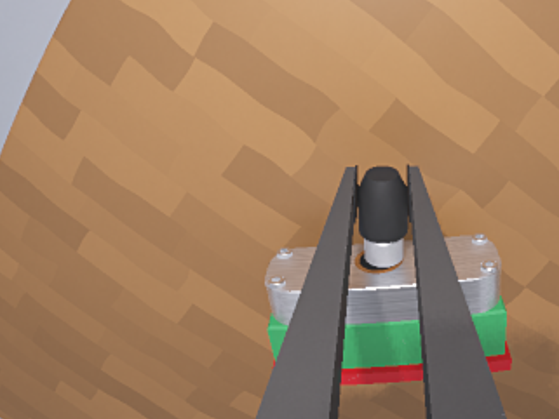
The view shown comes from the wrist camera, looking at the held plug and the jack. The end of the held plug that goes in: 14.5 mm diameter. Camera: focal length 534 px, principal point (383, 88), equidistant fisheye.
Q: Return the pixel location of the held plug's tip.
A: (384, 259)
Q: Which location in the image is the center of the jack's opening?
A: (378, 259)
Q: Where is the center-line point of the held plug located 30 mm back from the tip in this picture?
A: (382, 191)
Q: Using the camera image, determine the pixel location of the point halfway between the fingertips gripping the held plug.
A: (382, 178)
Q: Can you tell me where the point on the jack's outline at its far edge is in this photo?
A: (377, 249)
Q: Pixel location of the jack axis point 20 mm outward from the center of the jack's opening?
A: (374, 214)
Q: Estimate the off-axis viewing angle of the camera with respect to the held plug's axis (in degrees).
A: 52.6°
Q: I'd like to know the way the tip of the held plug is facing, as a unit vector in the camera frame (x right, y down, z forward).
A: [0.02, 0.95, 0.33]
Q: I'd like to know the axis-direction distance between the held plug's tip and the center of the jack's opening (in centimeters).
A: 0.06 cm
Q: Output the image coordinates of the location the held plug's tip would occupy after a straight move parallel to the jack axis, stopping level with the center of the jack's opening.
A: (384, 261)
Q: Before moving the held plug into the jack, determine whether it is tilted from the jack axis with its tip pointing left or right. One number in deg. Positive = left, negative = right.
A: 3.0
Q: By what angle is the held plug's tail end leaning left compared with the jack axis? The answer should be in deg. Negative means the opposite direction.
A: -3.0
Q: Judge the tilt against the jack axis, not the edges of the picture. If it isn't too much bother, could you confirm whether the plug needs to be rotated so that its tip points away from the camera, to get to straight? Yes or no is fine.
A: No
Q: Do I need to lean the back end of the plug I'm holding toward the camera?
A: No.
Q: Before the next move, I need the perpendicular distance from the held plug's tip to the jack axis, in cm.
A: 0.24 cm
